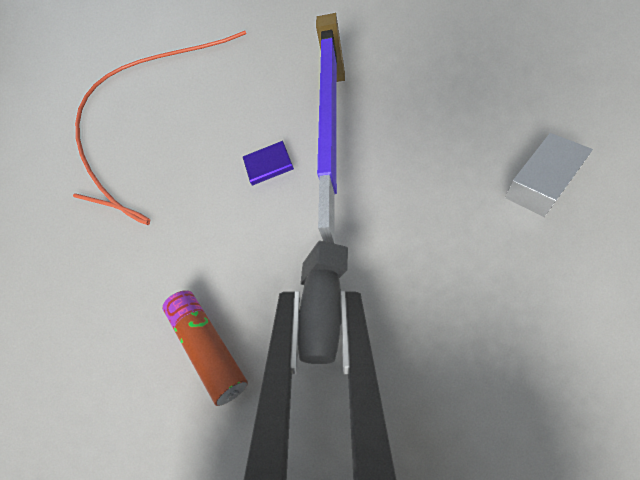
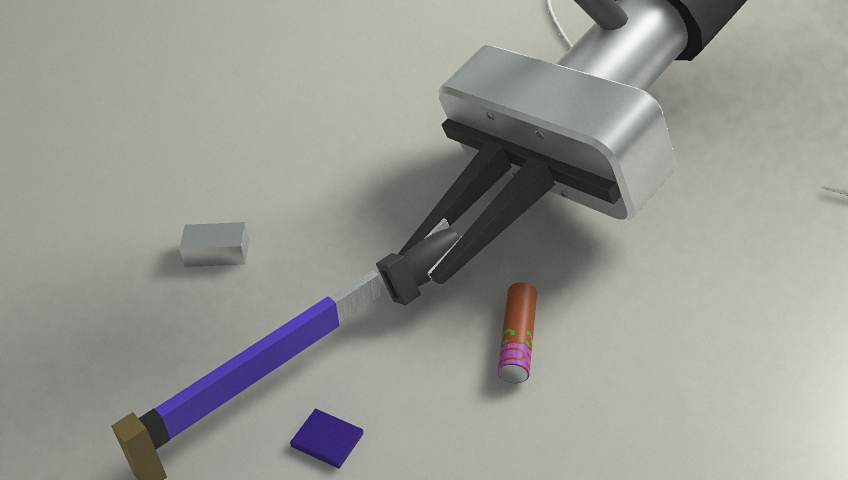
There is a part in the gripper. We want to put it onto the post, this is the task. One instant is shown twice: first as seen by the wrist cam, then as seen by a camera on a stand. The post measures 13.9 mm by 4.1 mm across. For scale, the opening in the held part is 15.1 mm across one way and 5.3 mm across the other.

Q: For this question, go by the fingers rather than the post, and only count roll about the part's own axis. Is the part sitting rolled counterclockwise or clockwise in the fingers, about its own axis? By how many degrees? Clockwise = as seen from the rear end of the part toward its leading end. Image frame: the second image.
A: 19° clockwise
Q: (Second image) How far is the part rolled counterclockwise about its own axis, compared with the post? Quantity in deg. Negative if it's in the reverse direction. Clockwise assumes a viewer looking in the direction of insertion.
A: -30
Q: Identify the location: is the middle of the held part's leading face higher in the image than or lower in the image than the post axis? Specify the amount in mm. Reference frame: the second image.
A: 4.1 mm lower
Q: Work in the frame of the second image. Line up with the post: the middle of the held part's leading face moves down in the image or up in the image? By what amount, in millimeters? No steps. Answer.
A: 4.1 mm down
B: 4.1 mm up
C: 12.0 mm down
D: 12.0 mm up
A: B
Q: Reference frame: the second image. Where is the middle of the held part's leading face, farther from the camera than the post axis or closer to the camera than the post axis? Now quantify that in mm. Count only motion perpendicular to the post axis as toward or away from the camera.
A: 2.5 mm farther
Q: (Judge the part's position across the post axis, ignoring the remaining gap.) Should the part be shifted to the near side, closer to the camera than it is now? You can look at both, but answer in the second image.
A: Yes
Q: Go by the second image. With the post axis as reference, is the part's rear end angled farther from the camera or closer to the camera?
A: closer
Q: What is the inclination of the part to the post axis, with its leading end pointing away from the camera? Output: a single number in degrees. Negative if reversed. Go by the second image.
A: 3
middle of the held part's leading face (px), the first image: [324, 255]
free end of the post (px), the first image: [326, 236]
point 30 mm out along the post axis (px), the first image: [325, 310]
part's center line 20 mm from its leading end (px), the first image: [320, 303]
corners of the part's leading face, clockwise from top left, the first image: [318, 239], [348, 246], [328, 268], [302, 263]
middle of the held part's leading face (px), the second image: [390, 284]
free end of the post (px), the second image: [376, 282]
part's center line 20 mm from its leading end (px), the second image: [423, 262]
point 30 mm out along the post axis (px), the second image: [425, 250]
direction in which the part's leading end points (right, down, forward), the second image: [-0.77, 0.50, -0.40]
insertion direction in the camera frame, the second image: [-0.75, 0.49, -0.45]
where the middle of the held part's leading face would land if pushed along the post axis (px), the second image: [380, 291]
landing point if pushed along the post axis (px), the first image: [324, 241]
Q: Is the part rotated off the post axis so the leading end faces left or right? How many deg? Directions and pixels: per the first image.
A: 3° right
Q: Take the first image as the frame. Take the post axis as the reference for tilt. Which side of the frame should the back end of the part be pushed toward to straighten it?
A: Right
